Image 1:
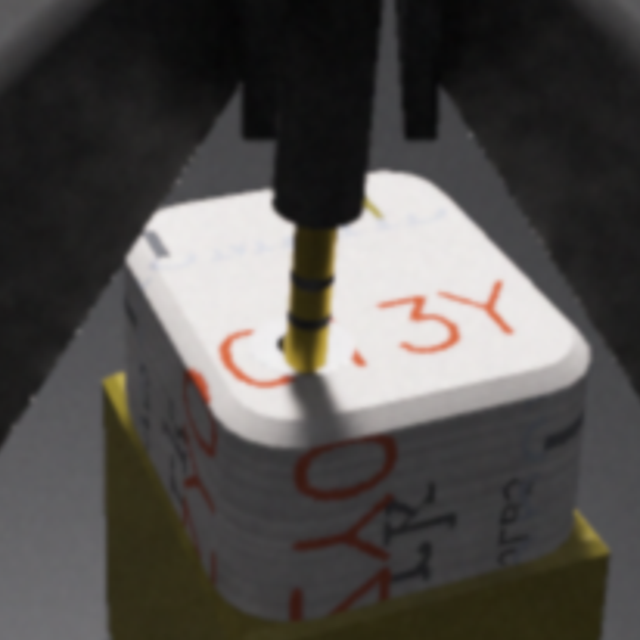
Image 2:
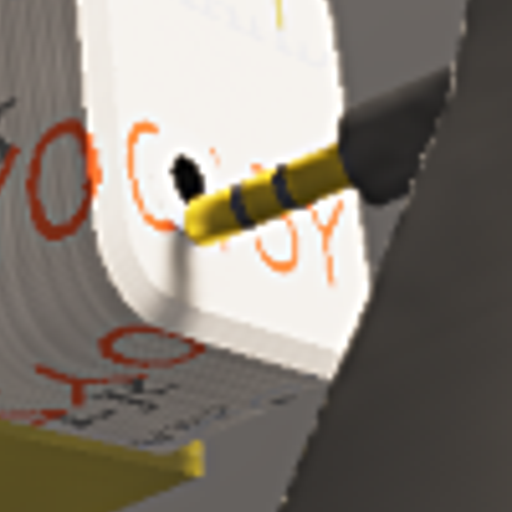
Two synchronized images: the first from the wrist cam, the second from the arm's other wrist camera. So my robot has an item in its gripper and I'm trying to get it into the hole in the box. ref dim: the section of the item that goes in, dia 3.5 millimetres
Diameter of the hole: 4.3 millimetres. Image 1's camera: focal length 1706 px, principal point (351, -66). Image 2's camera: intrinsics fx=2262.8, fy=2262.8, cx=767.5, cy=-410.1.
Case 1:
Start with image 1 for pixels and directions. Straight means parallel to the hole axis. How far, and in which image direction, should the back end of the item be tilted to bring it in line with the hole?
2° to the left
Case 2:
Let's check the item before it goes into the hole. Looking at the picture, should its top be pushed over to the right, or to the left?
Left
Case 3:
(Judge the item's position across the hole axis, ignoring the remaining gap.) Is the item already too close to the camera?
Yes
